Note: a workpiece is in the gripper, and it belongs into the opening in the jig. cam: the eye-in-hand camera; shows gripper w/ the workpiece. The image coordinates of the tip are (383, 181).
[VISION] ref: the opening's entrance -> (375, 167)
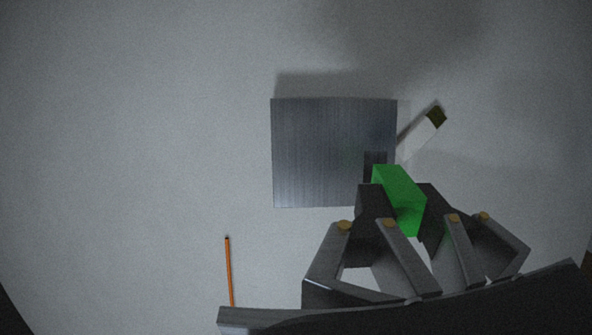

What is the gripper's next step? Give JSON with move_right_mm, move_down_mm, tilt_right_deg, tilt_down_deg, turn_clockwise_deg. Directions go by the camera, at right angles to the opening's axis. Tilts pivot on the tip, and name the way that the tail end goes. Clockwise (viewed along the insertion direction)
{"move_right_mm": 4.0, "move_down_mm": 0.3, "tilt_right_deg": 0, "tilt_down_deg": -9, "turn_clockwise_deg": -1}
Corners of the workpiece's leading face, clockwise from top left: (374, 164), (397, 164), (392, 196), (369, 196)
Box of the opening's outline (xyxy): [362, 150, 387, 183]
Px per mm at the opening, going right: 1.6
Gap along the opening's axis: 29 mm
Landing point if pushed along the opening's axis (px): (368, 166)
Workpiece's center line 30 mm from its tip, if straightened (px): (406, 203)
